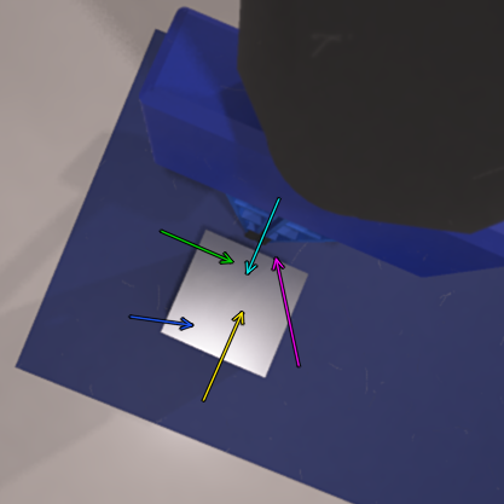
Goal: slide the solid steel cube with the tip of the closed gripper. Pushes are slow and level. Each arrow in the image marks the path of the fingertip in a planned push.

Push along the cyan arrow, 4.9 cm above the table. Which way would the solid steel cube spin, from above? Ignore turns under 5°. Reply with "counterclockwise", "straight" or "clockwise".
straight
